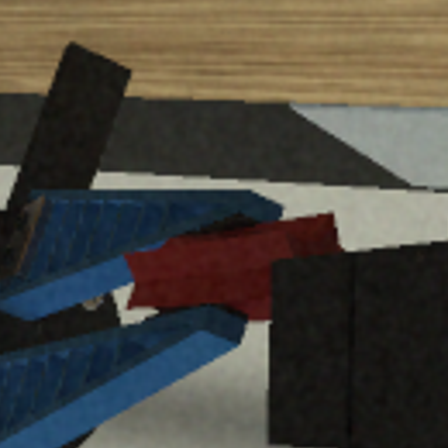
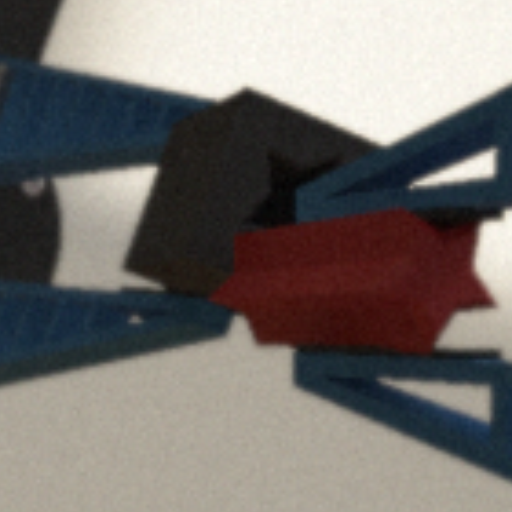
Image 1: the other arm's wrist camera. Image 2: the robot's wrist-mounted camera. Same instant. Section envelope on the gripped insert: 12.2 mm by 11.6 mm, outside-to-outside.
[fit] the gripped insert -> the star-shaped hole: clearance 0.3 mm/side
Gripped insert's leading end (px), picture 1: (325, 263)
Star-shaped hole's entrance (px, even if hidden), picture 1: (343, 356)
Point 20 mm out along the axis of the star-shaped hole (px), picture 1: (244, 357)
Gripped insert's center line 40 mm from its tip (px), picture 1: (155, 282)
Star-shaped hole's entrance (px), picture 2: (302, 206)
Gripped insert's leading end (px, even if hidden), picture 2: (259, 287)
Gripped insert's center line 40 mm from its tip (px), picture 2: (441, 275)
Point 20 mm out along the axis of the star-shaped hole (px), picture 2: (379, 186)
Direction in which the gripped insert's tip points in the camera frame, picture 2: [-0.31, 0.02, 0.95]
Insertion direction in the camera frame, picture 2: [-0.29, 0.03, 0.96]
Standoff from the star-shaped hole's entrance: 1.3 mm
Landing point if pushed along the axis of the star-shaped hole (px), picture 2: (255, 287)
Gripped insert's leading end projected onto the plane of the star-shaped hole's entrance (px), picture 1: (332, 263)
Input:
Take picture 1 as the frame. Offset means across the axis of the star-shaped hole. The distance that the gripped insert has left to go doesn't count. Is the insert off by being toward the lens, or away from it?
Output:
Toward the lens, 0.9 mm.
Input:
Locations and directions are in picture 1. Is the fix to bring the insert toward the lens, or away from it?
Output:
Away from the lens, 0.9 mm.
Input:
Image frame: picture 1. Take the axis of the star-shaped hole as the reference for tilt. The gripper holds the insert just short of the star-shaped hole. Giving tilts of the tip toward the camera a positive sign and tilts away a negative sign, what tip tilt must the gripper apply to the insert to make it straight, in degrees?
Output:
-2°
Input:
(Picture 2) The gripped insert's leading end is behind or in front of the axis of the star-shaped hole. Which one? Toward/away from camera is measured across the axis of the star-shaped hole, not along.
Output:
In front
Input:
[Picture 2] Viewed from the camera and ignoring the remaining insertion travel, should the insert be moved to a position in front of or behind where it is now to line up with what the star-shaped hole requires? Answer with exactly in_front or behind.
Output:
behind
